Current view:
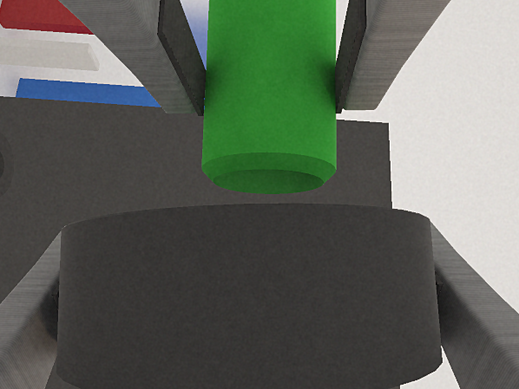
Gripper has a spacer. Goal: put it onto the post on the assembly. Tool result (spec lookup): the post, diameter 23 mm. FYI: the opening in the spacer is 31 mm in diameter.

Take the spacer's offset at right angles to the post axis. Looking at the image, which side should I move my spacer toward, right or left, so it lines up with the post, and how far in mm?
Right, 3.8 mm
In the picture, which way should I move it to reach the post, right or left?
right
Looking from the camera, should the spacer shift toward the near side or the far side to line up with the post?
Near side
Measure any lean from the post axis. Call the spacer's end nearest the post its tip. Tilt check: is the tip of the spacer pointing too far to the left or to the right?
left
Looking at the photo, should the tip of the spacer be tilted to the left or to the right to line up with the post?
To the right.
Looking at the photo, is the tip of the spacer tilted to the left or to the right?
To the left.
